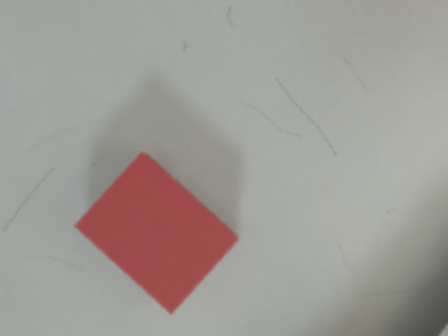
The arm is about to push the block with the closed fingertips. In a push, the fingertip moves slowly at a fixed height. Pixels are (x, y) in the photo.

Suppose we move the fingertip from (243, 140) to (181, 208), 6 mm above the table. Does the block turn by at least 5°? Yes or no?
No
